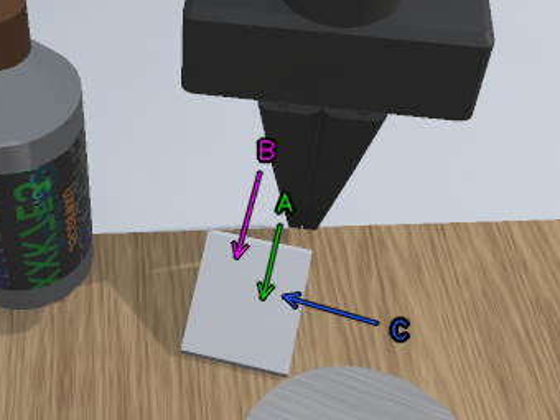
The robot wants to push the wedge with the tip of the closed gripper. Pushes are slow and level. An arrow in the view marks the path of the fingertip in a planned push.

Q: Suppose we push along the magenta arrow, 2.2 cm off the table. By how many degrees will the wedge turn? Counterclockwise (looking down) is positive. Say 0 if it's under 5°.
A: 11
